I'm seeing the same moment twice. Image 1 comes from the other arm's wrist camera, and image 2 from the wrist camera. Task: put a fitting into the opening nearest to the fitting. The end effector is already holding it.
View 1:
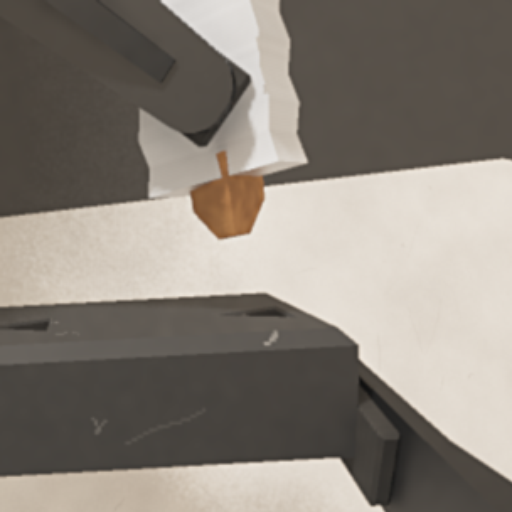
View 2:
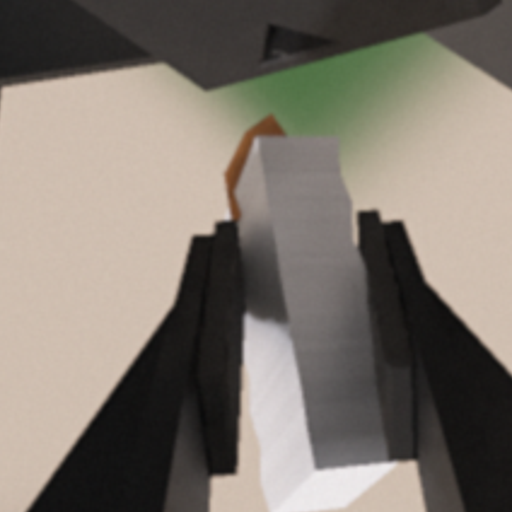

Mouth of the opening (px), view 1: (262, 312)
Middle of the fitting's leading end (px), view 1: (234, 236)
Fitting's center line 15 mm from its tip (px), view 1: (216, 121)
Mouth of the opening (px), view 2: (291, 45)
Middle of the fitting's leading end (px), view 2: (266, 125)
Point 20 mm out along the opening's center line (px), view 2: (308, 212)
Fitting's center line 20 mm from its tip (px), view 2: (295, 291)
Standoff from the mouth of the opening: 10.6 mm
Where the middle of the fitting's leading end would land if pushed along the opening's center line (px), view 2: (257, 36)
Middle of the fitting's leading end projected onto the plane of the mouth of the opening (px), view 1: (235, 316)
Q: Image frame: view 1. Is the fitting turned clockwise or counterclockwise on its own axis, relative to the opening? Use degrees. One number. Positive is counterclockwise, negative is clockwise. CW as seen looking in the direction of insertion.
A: -39
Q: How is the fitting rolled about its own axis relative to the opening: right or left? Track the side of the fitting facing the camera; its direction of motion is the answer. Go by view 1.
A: Left
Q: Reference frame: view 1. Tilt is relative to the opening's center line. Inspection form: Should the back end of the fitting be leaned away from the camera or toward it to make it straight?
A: The back end should be leaned 6° toward the camera.
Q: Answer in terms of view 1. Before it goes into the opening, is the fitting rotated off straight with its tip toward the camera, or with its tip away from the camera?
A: It's rotated with its tip toward the camera.
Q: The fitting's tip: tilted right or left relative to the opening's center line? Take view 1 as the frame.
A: Right
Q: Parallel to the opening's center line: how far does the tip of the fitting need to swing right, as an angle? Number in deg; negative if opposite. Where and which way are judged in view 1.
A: -9
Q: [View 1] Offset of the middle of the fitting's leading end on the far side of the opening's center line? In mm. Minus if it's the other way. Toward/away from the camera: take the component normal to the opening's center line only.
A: -3.1
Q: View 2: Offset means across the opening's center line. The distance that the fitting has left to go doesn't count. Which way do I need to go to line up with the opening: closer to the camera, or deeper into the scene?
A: Deeper into the scene.
